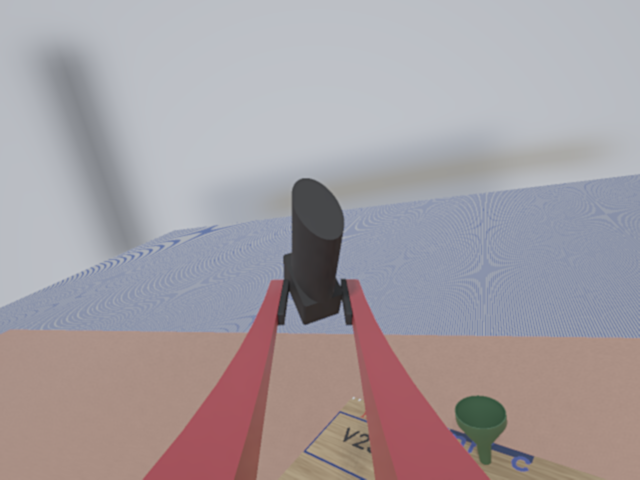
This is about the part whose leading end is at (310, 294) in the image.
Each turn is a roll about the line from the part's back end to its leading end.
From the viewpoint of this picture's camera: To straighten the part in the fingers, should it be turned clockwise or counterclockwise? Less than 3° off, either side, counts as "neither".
Clockwise
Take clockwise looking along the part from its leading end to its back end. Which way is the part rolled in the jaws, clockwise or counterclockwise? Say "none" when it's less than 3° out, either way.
Clockwise
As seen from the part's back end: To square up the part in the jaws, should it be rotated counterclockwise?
No
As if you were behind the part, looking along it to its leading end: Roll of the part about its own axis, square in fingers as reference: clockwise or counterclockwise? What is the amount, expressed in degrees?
Counterclockwise, 22°
